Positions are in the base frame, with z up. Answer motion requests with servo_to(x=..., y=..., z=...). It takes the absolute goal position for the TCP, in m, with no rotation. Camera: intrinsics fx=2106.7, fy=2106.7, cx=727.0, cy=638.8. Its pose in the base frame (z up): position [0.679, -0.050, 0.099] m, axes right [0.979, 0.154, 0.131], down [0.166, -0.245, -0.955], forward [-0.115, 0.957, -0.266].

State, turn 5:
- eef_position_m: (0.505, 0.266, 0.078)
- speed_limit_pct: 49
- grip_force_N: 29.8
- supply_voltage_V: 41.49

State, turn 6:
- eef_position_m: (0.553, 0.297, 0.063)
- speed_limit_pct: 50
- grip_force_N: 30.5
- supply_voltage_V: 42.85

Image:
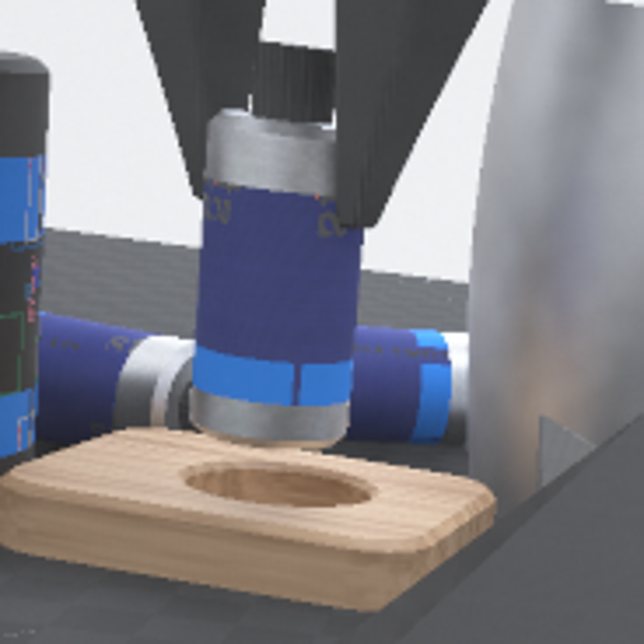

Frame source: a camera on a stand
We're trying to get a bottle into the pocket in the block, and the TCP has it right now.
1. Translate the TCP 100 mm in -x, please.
servo_to(x=0.453, y=0.297, z=0.063)
